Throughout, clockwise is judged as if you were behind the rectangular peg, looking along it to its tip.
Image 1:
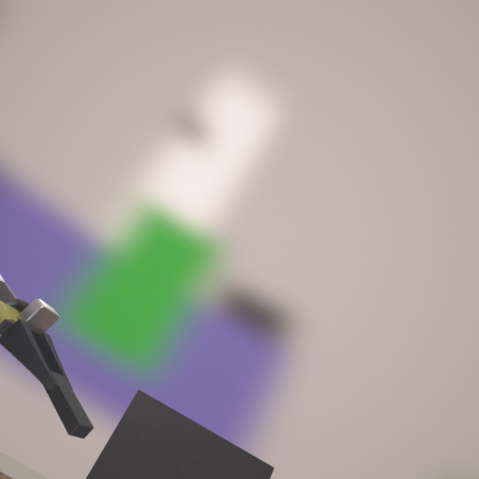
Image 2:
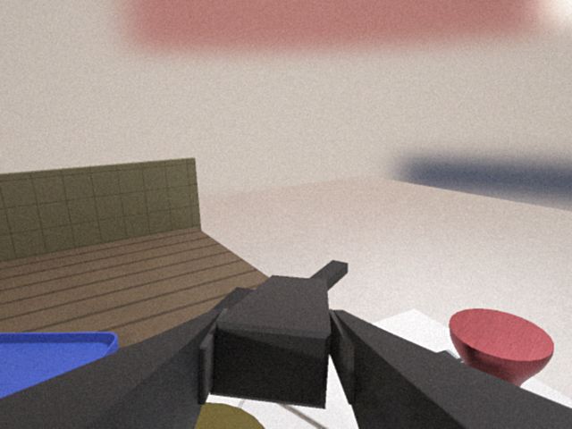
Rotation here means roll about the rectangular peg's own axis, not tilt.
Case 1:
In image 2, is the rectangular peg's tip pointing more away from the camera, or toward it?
away
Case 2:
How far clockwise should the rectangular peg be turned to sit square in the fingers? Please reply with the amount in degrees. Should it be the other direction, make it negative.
-4
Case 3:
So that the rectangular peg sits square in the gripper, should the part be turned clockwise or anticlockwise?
anticlockwise
